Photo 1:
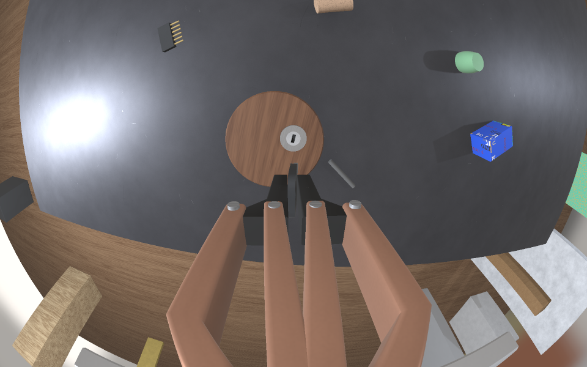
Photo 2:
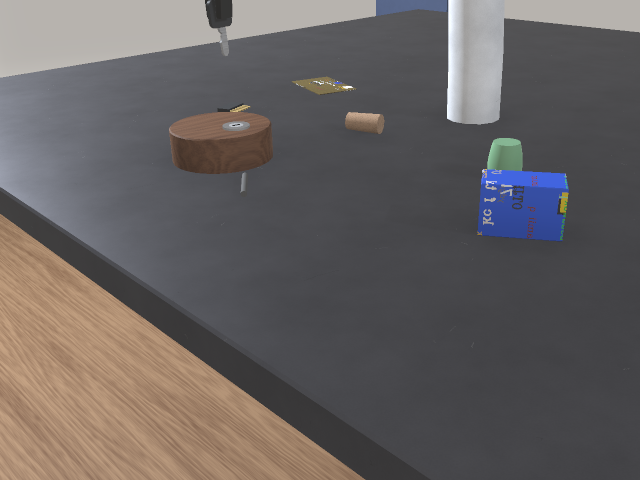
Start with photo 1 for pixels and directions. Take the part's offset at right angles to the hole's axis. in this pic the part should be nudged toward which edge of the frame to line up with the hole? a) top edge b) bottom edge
a
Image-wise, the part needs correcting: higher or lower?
Higher
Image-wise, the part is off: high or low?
Low
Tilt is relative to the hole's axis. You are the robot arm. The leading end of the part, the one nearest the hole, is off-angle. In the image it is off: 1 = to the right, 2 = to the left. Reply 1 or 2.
1
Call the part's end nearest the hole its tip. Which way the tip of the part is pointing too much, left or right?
It points too much to the right.
